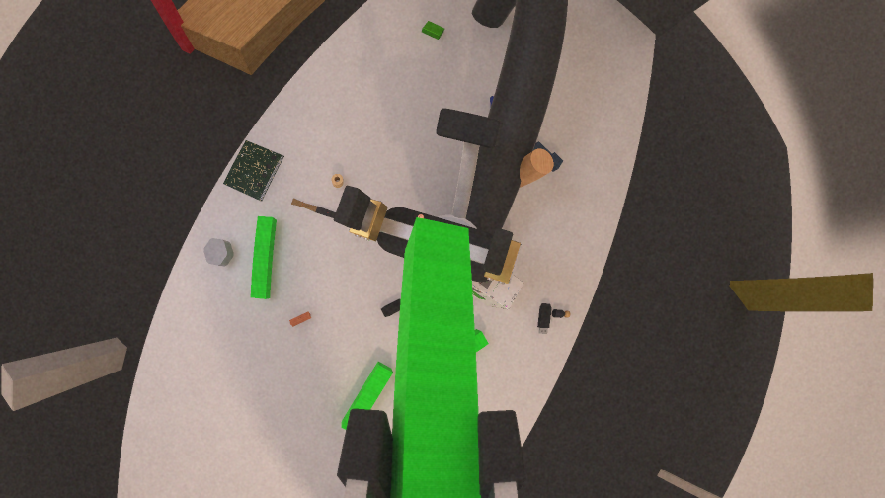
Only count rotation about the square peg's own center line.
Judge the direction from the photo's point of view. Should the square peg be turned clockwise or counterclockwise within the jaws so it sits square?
counterclockwise

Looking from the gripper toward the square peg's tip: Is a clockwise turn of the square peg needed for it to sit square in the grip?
no
